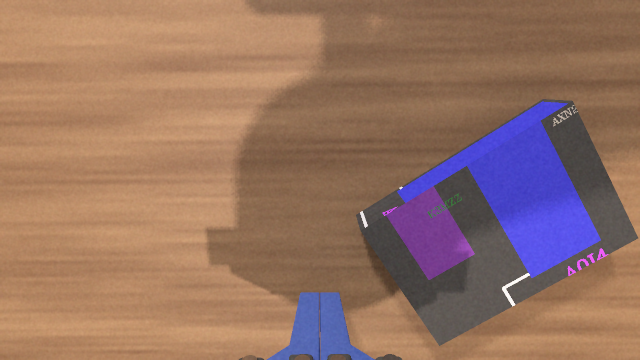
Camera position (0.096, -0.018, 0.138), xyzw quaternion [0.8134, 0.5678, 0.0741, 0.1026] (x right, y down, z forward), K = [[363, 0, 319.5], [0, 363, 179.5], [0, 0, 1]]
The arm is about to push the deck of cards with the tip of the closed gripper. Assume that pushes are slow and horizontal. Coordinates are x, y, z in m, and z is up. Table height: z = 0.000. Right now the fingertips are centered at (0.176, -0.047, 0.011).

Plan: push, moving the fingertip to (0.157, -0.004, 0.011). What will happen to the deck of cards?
It slides, and turns clockwise by about 15° (seen from above).

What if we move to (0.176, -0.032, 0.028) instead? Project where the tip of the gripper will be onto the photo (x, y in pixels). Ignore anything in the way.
(360, 321)

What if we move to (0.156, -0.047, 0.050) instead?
(295, 330)
